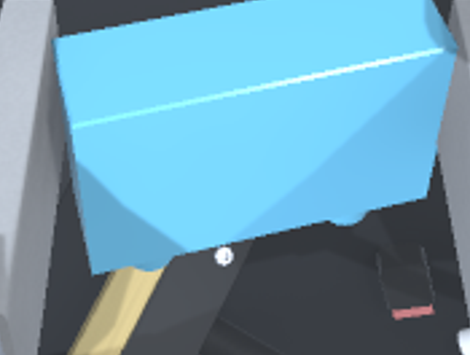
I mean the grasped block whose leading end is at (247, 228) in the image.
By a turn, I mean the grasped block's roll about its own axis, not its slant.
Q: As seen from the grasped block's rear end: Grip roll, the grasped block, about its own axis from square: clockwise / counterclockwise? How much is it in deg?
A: 15° counterclockwise

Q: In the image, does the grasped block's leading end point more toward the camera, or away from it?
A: away
